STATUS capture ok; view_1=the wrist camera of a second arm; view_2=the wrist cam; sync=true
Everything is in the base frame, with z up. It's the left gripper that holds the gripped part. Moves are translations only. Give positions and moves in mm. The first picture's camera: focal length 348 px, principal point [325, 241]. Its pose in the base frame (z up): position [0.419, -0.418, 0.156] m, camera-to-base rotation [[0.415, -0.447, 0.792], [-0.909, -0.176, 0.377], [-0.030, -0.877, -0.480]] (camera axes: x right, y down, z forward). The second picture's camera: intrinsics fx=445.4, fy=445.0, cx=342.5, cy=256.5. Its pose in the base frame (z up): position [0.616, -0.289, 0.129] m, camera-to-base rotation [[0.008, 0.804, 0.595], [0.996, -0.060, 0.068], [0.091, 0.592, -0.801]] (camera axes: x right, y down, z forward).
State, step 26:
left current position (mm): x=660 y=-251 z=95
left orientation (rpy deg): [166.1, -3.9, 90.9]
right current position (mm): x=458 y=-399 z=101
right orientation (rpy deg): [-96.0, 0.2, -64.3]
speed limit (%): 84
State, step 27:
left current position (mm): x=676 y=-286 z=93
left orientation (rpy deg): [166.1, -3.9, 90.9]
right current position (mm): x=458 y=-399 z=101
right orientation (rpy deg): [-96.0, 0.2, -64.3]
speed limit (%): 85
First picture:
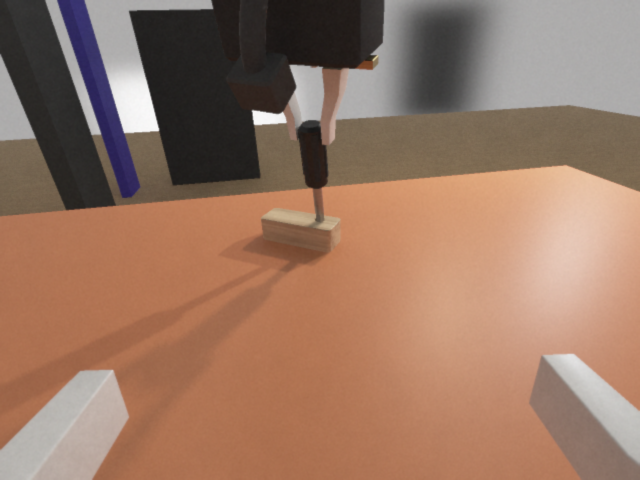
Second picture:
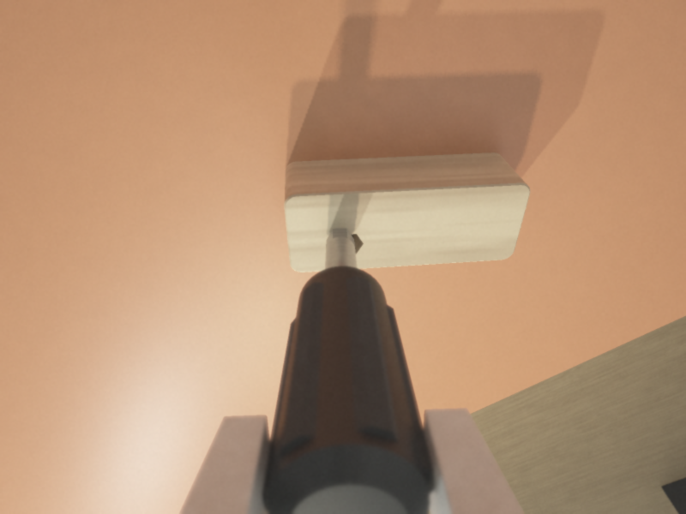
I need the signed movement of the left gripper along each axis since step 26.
x=16 y=-35 z=-2

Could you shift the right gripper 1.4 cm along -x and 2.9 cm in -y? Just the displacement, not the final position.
x=-14 y=-29 z=0
